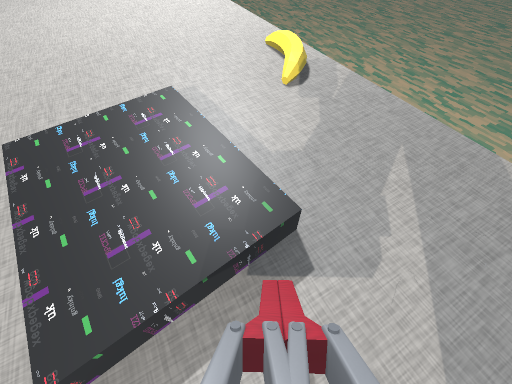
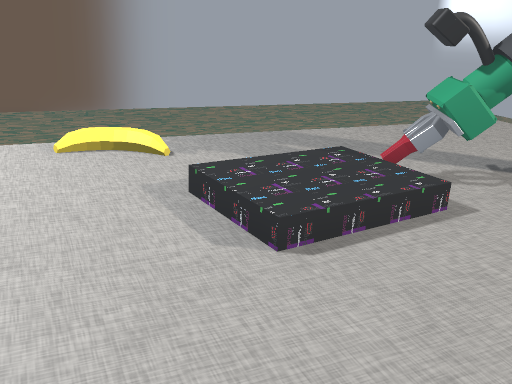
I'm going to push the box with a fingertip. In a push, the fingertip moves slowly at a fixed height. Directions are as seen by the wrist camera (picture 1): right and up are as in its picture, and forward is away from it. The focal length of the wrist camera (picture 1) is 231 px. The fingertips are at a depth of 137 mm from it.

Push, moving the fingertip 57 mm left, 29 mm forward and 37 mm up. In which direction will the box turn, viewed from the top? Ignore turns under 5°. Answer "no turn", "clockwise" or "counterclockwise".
no turn

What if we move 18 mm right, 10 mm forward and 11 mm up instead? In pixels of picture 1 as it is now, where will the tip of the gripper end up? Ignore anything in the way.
(304, 267)
